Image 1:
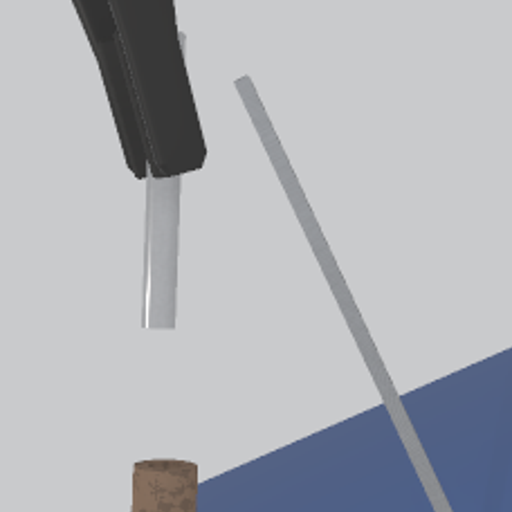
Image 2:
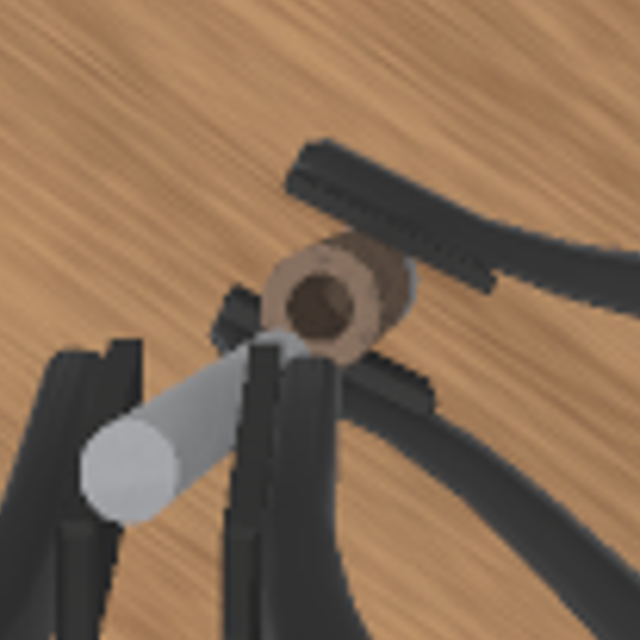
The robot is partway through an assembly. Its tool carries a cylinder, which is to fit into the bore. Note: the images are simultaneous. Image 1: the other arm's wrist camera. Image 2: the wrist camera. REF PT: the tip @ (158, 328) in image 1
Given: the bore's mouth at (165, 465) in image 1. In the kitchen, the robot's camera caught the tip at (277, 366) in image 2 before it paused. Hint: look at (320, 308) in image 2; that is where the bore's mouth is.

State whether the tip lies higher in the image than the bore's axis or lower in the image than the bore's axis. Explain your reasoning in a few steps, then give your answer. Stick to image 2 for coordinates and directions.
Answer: Tip at (277, 366), bore at (320, 308)
Gap along the axis ≈ 21.1 mm
Pushed straight in, it lands at (323, 335)
Its miss has a component of 26.9 px down in the image
Scale that way ≈ 12.71 px/mm
Offset = 26.9 / 12.71 = 2.1 mm
So: lower

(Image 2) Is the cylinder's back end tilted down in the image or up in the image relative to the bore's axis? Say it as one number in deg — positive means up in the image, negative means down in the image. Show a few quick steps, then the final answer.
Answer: Tip at (277, 366)
30 mm back along its center line: (187, 430)
If it were straight, that would be at (186, 430)
The difference has a component of 0.1 px down in the image
At about 17.94 px/mm, that's 0.1 / 17.94 = 0.0 mm
Its back end leans asin(0.0 / 30) = 0° that way
So: 0
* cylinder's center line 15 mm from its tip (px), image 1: (161, 229)
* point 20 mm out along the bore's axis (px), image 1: (170, 336)
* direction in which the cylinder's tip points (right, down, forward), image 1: [-0.04, 1.00, 0.03]
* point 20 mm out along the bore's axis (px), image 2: (276, 334)
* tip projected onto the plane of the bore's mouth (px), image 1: (153, 466)
